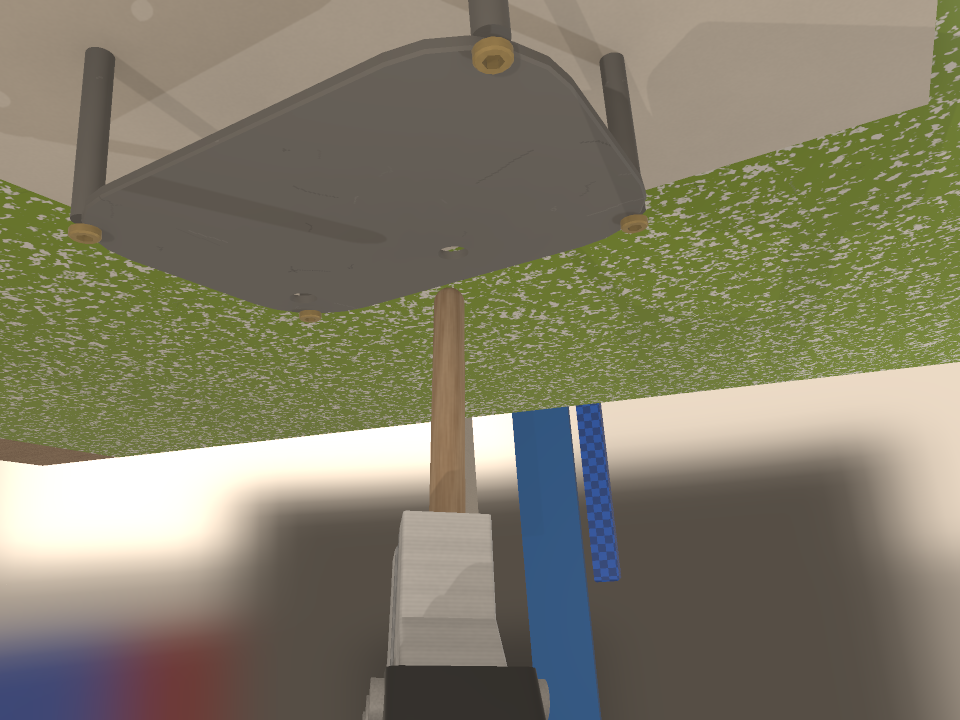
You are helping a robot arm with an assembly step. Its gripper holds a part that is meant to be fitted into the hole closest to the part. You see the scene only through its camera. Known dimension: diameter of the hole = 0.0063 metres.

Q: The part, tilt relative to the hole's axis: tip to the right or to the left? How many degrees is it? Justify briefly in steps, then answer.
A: Tip at [449, 290]
30 mm back along its center line: [448, 426]
If it were straight, that would be at [458, 440]
The difference has a component of 9.1 px to the left
At about 5.49 px/mm, that's 9.1 / 5.49 = 1.7 mm
Its rear end leans asin(1.7 / 30) = 3° that way, so its tip points to the right
Answer: 3 degrees right
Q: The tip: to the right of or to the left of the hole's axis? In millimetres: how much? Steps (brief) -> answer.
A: Tip at [449, 290], hole at [453, 253]
Gap along the axis ≈ 8.1 mm
Pushed straight in, it lands at [447, 253]
Its miss has a component of 6.0 px to the left
Scale that way ≈ 4.95 px/mm
Offset = 6.0 / 4.95 = 1.2 mm
Answer: 1.2 mm left
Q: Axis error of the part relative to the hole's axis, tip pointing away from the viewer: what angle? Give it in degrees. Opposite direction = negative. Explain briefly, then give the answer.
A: If it were straight, the part would be seen about 69° from end-on
It's seen about 53° from end-on
Its rear end leans 69 - 53 = 16° toward the viewer, so its tip points away from the viewer
Answer: 16
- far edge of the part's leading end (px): [449, 294]
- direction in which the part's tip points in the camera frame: [-0.01, -0.85, 0.53]
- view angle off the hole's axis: 66 degrees
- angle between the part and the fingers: 0 degrees
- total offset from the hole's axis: 1.2 mm
